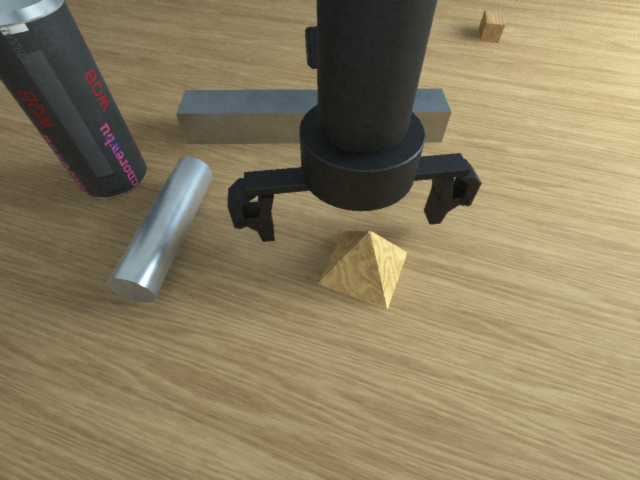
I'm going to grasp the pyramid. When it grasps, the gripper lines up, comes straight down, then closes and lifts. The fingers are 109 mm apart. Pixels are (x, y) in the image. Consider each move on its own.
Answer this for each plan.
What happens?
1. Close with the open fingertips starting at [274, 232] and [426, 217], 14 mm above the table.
It slips out of the fingers as they lift.
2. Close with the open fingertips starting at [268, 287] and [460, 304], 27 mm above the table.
The fingers miss it, and close on air.
